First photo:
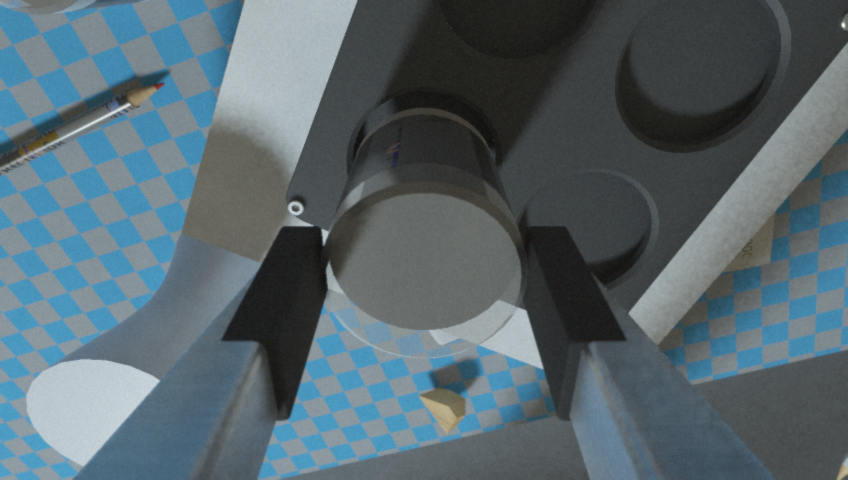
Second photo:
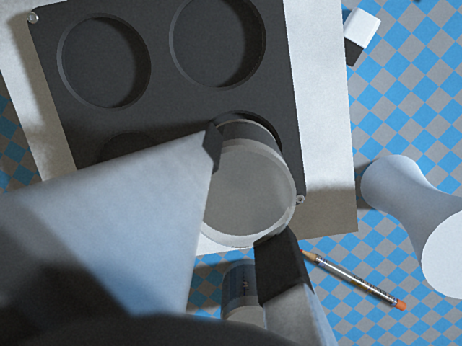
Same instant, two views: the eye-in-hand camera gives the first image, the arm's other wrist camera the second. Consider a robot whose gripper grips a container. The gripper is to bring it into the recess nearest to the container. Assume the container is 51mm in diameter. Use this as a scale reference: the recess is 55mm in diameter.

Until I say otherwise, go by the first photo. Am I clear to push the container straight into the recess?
Yes. It's lined up and straight, so guide it straight in.
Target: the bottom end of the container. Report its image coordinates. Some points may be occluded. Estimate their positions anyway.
(423, 176)
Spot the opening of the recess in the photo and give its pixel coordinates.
(424, 166)
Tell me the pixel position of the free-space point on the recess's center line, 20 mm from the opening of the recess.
(424, 186)
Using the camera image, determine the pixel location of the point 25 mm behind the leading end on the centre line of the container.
(423, 205)
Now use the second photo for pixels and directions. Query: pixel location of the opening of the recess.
(238, 154)
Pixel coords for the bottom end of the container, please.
(239, 157)
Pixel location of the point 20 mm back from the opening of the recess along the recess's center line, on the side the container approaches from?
(238, 163)
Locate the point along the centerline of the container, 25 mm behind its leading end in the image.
(239, 169)
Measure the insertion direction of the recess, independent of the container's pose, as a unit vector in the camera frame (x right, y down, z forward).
[0.03, -0.32, 0.95]
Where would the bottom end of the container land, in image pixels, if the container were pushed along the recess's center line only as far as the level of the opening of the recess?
(239, 154)
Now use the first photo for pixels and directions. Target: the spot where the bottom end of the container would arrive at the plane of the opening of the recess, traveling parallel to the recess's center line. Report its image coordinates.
(423, 168)
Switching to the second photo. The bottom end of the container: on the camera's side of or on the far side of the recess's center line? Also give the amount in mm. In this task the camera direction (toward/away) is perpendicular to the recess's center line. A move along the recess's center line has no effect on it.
0.2 mm to the camera's side
